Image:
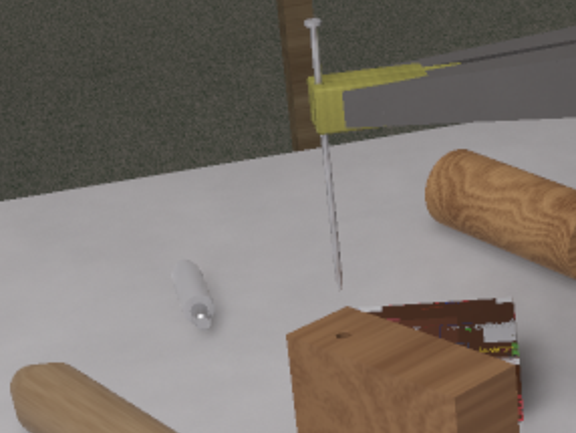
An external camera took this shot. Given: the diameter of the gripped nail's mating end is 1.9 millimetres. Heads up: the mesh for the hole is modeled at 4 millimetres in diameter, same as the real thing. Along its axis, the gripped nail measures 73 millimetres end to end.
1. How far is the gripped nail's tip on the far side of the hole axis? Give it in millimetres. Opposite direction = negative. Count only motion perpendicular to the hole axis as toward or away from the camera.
0
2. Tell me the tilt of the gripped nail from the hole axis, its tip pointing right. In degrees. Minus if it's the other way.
0
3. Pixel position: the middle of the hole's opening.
(343, 334)
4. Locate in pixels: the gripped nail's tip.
(340, 290)
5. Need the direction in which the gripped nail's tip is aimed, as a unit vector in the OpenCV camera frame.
[0.04, 0.91, 0.41]
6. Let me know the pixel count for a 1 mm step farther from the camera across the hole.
1.6
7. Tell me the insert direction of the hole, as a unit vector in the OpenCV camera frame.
[0.04, 0.91, 0.42]
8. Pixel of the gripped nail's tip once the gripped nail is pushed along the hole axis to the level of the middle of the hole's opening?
(344, 335)
